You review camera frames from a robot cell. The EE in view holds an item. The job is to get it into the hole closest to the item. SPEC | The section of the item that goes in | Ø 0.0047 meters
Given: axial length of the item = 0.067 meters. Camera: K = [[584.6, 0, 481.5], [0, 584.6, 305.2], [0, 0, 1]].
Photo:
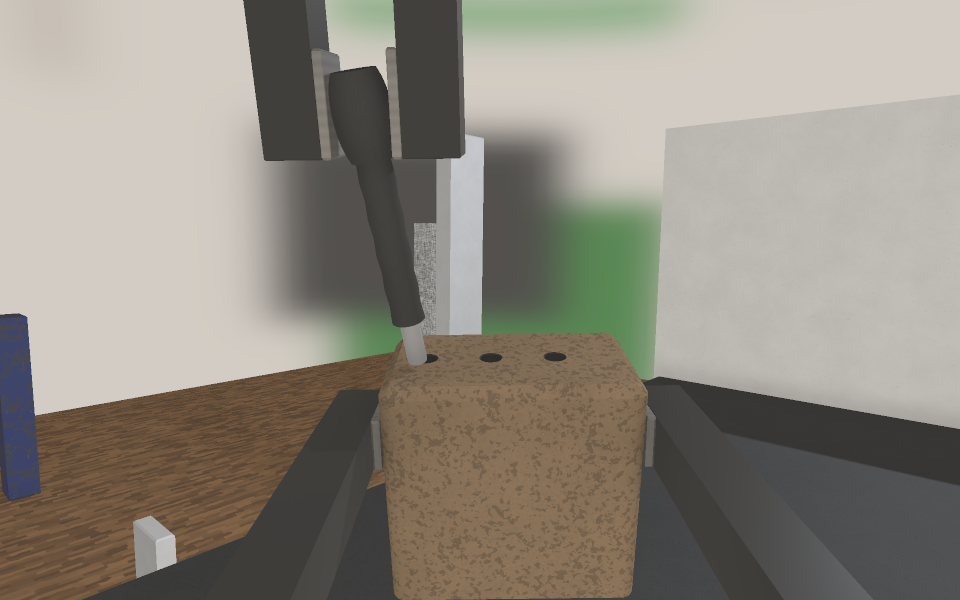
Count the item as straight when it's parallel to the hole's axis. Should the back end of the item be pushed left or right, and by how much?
Right, 8°
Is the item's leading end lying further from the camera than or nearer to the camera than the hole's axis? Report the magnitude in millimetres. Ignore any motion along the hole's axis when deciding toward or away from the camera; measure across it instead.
3.5 mm nearer
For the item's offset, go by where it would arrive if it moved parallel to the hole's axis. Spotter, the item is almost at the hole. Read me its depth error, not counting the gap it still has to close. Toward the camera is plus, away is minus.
+3.5 mm
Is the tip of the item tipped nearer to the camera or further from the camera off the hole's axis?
Further
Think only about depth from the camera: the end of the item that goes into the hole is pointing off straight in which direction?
Away from the camera
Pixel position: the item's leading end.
(417, 360)
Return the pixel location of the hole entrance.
(426, 358)
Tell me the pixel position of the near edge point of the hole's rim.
(427, 362)
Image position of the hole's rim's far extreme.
(426, 354)
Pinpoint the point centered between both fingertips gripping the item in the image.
(368, 157)
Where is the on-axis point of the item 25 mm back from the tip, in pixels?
(397, 267)
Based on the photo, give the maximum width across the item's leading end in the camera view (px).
19
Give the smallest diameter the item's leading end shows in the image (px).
10
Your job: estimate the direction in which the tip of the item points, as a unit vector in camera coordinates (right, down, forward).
[0.14, 0.89, 0.44]
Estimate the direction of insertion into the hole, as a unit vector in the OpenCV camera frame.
[0.02, 0.95, 0.32]
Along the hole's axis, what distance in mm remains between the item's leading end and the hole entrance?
1.1 mm
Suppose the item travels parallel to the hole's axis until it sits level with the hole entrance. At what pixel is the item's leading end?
(418, 364)
